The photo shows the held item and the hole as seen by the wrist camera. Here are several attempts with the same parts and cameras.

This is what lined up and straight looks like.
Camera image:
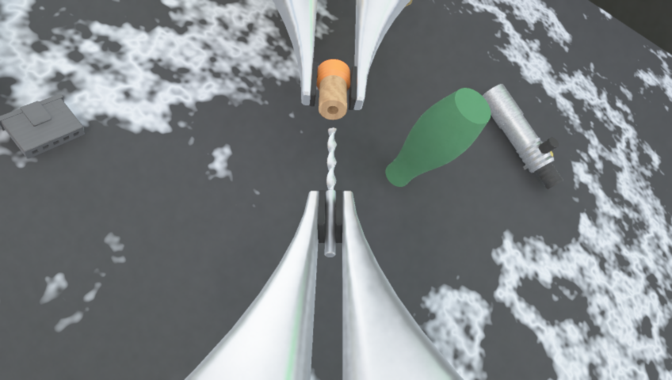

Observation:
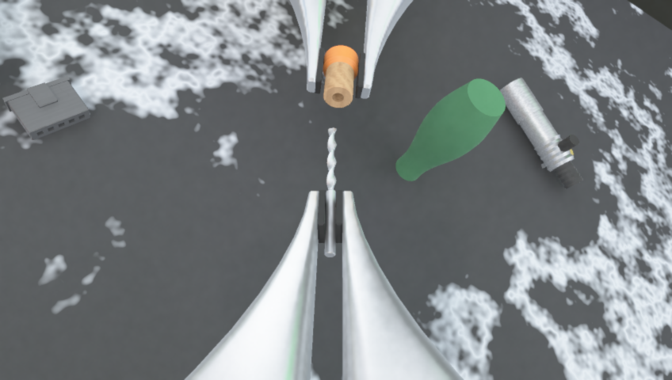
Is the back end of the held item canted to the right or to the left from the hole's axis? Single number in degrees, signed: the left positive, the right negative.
-3
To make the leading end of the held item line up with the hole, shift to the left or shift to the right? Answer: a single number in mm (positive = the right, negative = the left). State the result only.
1.1
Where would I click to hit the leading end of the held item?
(332, 129)
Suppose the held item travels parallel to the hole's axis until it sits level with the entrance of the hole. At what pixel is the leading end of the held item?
(334, 110)
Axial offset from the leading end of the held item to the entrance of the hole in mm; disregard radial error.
10.2 mm
